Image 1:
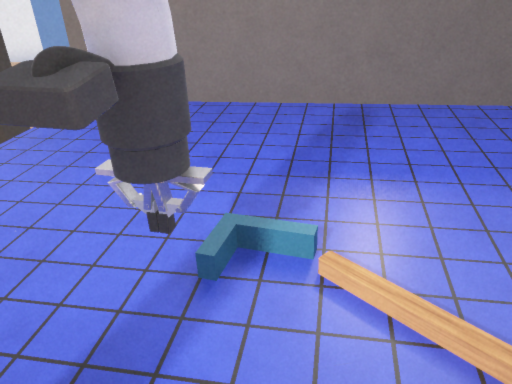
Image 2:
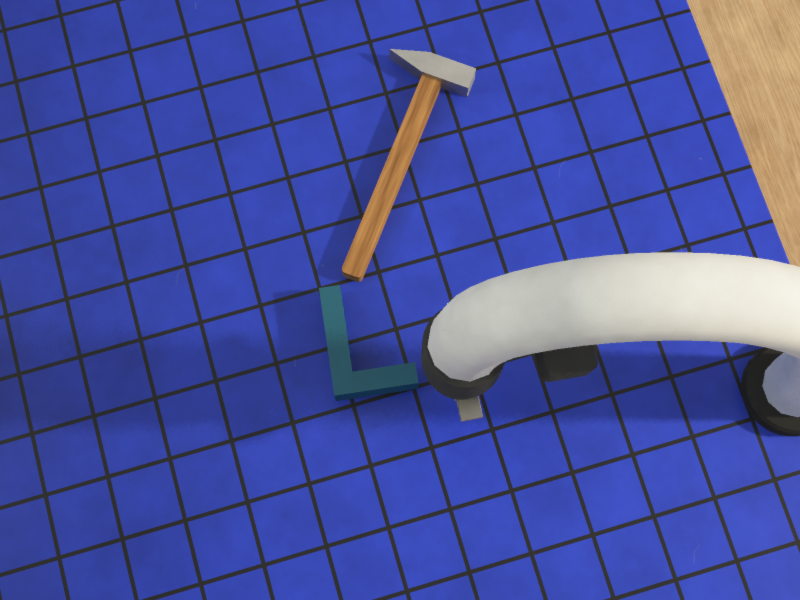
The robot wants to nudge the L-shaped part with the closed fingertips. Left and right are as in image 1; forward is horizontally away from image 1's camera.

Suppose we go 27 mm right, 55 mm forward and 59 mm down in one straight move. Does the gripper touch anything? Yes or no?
Yes
